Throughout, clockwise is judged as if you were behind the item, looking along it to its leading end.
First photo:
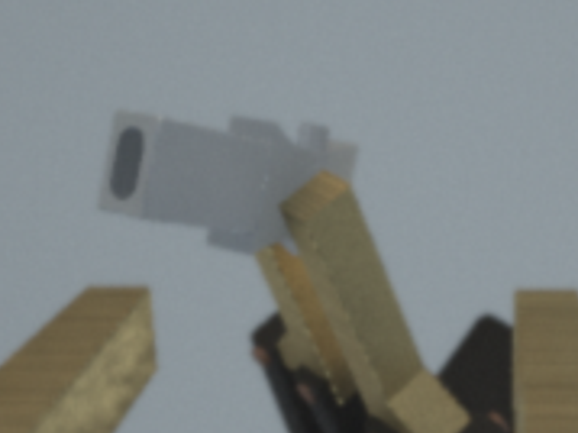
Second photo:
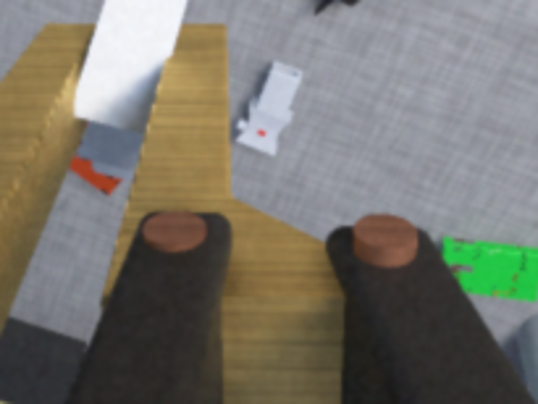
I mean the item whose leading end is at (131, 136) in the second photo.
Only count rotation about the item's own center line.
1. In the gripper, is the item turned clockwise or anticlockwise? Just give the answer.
Clockwise
